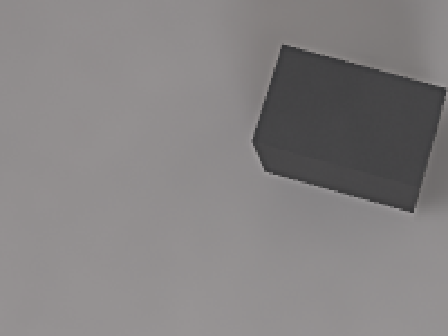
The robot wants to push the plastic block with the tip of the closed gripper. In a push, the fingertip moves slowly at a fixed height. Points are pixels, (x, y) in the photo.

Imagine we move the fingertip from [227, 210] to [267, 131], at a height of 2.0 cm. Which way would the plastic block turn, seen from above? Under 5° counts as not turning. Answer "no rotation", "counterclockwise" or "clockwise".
clockwise
